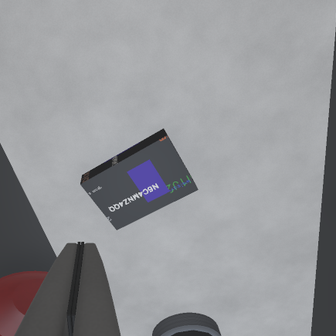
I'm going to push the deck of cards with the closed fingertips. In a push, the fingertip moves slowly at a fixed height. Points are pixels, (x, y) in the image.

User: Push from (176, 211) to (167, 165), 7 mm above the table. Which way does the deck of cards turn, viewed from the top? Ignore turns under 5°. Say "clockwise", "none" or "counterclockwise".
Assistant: counterclockwise
